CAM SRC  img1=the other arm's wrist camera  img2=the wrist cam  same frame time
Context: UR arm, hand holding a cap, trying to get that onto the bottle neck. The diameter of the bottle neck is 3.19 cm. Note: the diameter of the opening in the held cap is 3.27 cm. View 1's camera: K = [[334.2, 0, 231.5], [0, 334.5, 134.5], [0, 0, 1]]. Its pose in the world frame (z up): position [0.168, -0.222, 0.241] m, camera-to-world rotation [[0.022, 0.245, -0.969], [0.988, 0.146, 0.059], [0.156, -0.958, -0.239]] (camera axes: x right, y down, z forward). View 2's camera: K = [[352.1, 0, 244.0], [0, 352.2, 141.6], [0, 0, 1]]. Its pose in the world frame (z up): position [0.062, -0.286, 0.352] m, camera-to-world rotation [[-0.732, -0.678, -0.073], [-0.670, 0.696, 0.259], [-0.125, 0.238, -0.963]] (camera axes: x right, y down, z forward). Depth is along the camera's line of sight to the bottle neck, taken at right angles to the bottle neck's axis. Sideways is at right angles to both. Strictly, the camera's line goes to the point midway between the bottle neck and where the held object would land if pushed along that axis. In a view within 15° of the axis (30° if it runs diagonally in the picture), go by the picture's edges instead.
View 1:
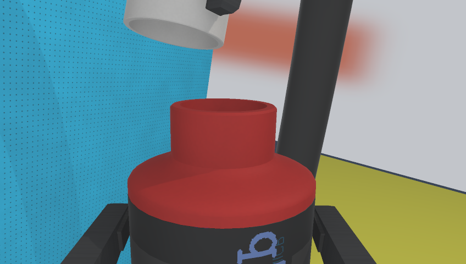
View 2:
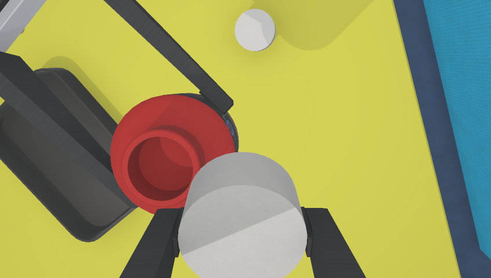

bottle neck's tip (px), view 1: [223, 104]
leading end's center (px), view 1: [174, 35]
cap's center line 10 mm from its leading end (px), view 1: [179, 8]
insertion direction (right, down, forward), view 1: [-0.02, 0.97, 0.23]
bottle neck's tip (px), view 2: [160, 169]
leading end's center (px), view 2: [242, 200]
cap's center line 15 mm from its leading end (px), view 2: [242, 228]
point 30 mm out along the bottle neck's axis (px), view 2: [135, 191]
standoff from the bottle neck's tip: 21.2 mm
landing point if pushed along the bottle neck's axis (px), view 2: [243, 183]
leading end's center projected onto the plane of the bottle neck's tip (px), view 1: [175, 93]
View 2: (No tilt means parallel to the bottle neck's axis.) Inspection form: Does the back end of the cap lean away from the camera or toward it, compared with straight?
The back end leans 12.0° away from the camera.
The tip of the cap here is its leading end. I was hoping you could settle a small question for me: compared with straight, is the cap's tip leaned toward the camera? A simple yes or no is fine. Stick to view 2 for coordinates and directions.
Yes
